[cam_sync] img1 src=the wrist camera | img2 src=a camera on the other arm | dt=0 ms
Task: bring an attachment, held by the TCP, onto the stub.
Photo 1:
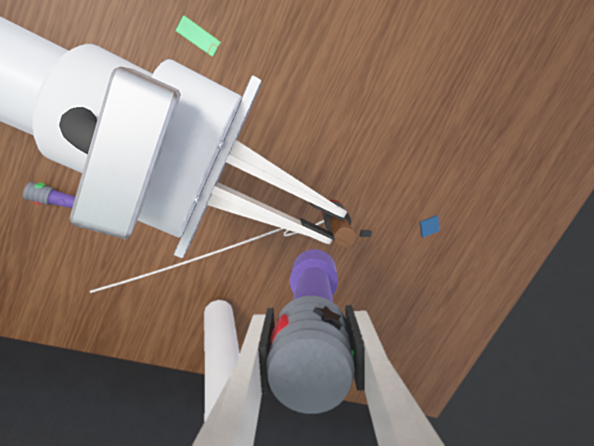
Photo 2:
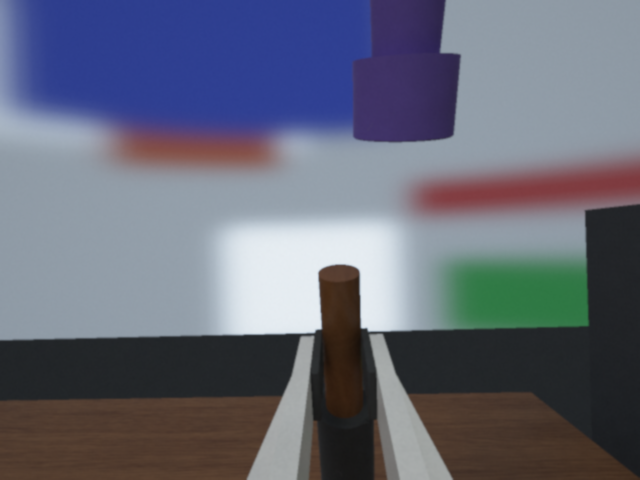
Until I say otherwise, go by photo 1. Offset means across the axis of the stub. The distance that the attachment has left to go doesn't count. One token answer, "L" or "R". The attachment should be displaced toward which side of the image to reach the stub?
R

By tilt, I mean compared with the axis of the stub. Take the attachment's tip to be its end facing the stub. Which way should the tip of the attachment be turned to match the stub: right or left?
Left

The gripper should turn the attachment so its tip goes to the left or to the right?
So the tip goes to the left.

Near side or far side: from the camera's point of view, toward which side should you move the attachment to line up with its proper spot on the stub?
Near side

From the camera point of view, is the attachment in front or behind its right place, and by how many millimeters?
Behind, 2.3 mm

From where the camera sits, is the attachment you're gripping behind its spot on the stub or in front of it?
Behind
